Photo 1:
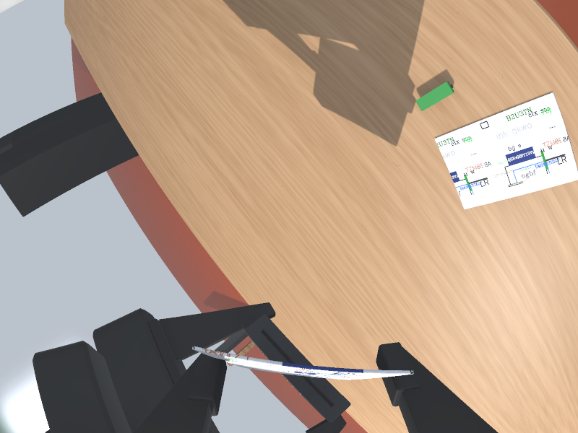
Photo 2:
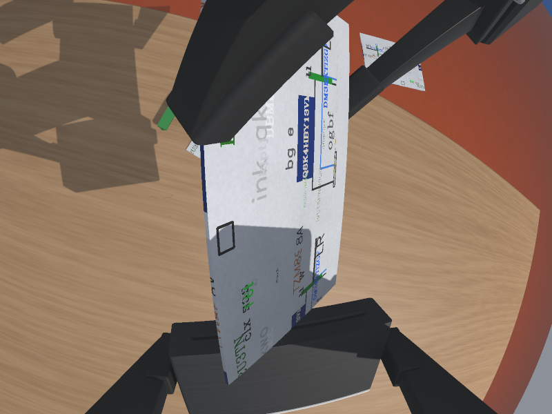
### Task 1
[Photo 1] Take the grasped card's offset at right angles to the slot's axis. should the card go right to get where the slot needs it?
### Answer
yes
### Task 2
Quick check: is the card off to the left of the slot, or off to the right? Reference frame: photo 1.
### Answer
It's off to the left.
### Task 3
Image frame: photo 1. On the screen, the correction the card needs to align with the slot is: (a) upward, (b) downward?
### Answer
(a) upward
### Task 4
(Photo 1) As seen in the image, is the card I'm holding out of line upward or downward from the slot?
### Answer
downward
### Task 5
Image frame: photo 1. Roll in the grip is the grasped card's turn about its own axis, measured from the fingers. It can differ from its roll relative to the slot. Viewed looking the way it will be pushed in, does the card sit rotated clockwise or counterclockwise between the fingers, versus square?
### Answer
clockwise
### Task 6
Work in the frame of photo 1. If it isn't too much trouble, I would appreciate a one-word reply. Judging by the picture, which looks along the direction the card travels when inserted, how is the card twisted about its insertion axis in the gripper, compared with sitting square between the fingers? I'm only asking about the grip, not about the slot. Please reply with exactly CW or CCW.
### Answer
CW
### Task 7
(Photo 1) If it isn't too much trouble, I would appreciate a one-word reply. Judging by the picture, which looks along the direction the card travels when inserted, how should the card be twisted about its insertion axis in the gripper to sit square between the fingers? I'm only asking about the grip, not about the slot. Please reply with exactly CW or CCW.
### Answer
CCW
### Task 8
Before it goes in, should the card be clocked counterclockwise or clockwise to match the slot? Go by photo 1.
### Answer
clockwise
